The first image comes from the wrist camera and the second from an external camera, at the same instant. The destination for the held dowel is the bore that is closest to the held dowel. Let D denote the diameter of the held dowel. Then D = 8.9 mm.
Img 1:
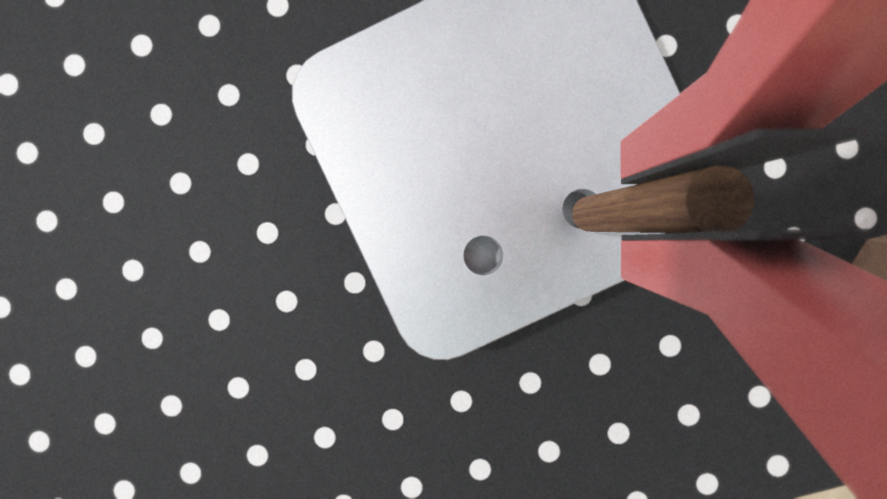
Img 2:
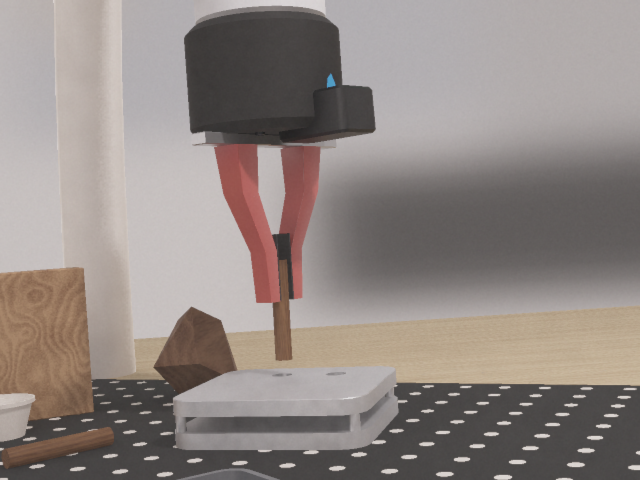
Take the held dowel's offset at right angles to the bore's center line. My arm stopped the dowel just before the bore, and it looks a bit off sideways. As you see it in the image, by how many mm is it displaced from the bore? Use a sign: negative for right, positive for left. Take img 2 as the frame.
-2 mm

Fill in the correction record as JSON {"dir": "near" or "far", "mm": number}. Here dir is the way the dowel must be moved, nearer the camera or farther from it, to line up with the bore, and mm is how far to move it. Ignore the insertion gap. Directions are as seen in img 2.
{"dir": "near", "mm": 1}
